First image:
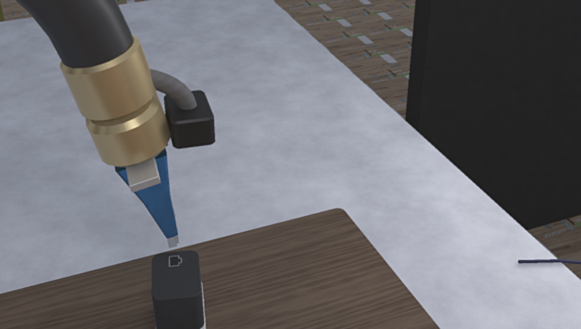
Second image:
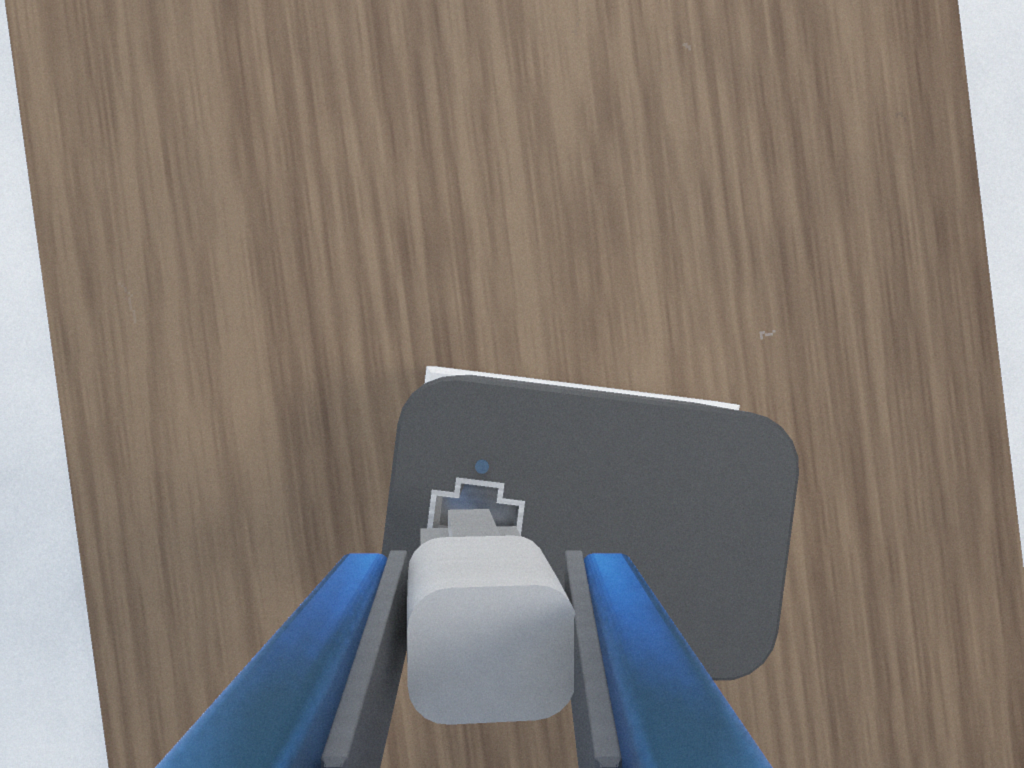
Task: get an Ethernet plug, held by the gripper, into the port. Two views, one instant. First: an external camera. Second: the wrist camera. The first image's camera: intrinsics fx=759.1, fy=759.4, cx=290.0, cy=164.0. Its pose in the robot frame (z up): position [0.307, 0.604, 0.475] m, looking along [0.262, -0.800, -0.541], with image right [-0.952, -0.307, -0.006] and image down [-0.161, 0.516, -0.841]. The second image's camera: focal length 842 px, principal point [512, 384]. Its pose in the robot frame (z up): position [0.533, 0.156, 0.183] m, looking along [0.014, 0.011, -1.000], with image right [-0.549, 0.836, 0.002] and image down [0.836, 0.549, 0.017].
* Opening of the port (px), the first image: [174, 261]
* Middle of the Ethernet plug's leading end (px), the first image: [172, 242]
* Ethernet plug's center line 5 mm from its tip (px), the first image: [171, 238]
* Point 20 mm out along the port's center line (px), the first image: [171, 242]
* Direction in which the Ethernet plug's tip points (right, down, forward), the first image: [0.01, 0.77, 0.64]
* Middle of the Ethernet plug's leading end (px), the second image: [468, 553]
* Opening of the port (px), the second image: [474, 524]
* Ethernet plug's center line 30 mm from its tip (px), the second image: [490, 642]
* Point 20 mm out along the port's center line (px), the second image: [467, 555]
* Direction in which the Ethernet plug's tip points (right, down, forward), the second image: [-0.11, -0.06, 0.99]
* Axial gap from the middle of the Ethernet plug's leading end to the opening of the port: 1.97 cm
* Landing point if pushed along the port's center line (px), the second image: [475, 523]
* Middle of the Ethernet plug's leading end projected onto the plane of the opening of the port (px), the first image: [174, 261]
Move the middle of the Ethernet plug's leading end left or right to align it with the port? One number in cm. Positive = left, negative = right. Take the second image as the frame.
0.00
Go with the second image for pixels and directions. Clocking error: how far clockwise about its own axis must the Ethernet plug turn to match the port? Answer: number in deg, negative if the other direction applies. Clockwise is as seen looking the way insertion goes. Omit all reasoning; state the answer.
7
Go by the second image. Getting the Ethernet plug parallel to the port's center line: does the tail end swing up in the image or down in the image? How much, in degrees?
Up, 2°
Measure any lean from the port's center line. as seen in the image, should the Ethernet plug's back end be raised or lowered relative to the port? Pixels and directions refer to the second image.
it should be raised.
